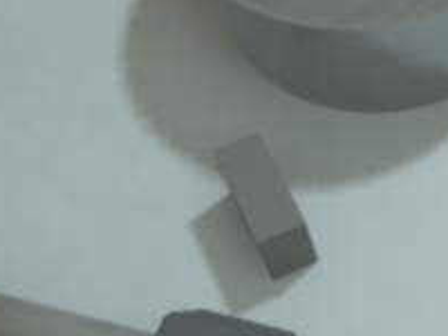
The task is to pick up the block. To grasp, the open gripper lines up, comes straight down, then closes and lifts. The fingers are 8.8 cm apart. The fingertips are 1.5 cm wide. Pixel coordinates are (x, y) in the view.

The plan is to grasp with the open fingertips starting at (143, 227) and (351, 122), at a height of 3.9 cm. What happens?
The fingers miss it, and close on air.
